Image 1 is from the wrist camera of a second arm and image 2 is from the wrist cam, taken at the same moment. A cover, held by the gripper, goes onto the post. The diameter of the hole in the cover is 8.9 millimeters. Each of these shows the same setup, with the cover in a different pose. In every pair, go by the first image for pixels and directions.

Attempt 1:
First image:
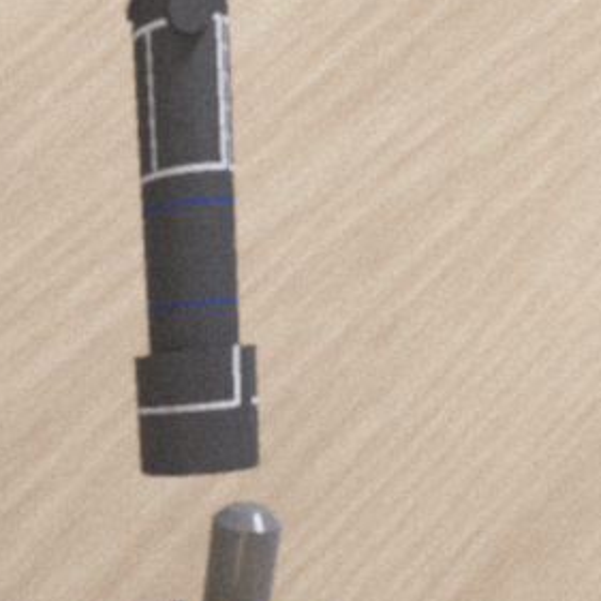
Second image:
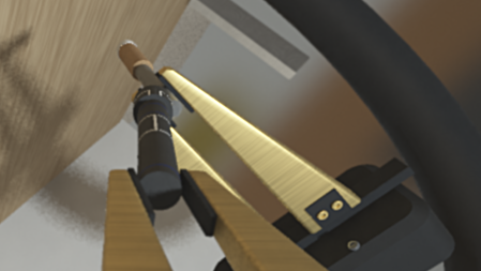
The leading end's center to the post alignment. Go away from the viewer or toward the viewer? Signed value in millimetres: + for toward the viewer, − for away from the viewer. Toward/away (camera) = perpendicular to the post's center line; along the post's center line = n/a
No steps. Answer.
+8.5

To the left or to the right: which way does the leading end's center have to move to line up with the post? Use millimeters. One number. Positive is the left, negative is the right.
-6.4

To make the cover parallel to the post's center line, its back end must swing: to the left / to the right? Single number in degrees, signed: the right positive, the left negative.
+9

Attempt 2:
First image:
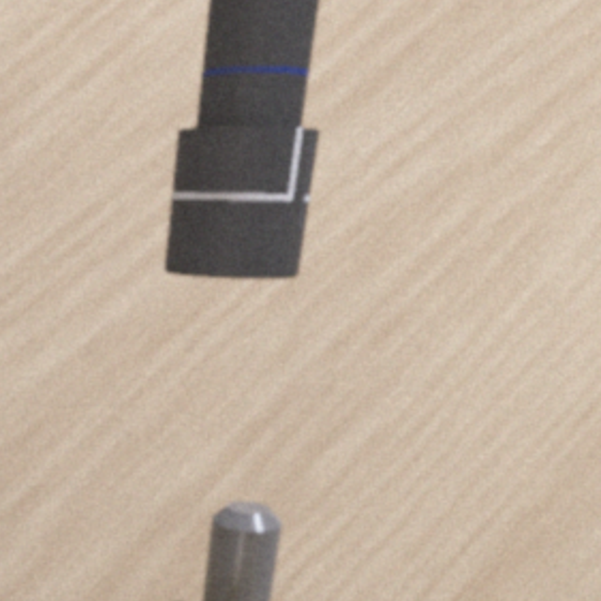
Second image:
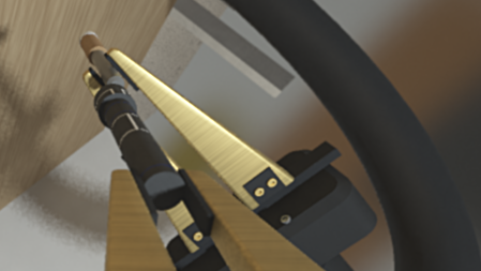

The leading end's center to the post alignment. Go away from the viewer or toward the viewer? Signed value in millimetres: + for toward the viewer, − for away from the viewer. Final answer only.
+4.0

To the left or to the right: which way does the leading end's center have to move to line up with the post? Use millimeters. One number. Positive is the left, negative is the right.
-5.4

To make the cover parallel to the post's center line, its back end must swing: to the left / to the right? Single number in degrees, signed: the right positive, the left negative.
0
